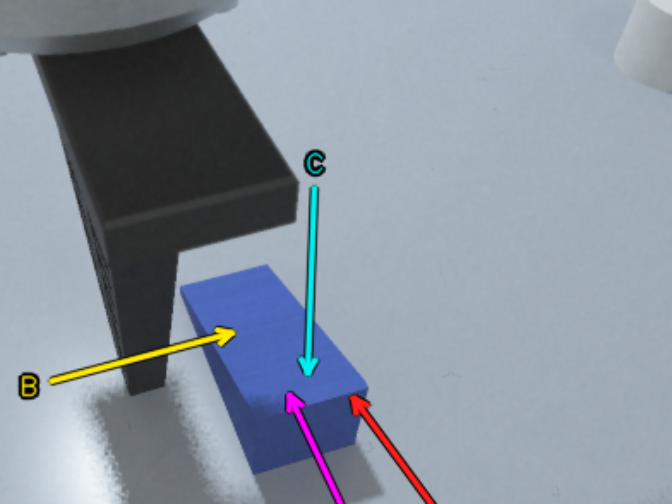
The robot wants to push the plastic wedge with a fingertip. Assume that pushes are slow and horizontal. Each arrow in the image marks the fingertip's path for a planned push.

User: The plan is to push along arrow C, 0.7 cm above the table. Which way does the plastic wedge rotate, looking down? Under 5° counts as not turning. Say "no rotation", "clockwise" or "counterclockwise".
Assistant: no rotation
